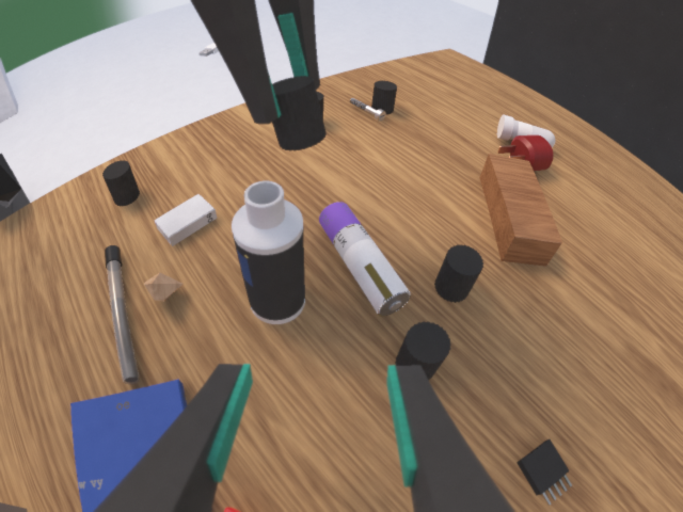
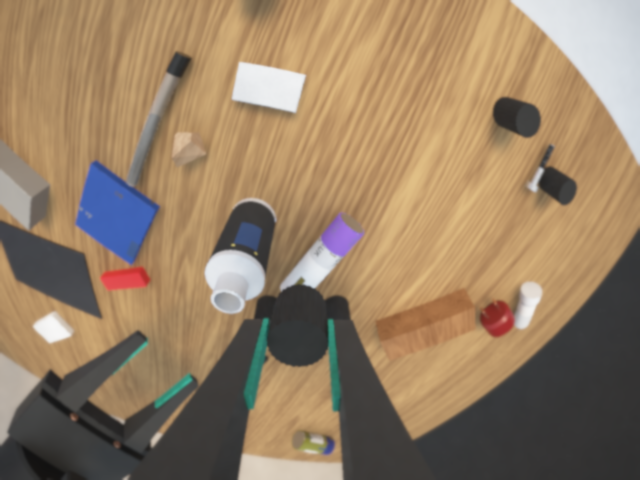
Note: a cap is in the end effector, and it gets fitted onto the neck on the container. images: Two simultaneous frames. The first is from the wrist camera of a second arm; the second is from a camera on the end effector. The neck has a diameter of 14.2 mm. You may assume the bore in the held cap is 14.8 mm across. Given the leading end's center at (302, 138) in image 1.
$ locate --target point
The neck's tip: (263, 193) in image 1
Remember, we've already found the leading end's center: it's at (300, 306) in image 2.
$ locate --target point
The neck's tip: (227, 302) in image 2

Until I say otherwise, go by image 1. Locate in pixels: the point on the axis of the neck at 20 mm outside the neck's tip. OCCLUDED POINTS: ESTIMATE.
(258, 146)

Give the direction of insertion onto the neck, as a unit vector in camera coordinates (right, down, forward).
[-0.06, 0.63, 0.78]

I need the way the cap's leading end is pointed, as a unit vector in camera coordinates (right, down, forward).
[0.18, 0.70, 0.69]

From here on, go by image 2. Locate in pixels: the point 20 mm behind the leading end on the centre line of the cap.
(297, 338)

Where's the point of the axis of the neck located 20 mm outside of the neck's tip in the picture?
(216, 341)

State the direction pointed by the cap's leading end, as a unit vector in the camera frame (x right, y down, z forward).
[0.00, -0.31, 0.95]

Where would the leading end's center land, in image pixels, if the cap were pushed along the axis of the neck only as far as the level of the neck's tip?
(300, 297)

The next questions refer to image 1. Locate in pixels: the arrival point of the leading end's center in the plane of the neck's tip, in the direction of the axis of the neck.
(302, 148)

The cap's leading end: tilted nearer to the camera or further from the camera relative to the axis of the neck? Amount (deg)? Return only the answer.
nearer, 9 degrees

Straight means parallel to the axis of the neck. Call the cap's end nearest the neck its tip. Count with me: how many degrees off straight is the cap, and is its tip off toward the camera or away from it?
9 degrees, toward the camera.

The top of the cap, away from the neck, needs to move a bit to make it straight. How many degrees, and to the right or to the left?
13° to the right

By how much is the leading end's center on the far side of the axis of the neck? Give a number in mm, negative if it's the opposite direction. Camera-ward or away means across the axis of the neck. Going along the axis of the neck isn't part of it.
26

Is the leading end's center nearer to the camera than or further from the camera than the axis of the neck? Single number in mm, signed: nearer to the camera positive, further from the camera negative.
-26
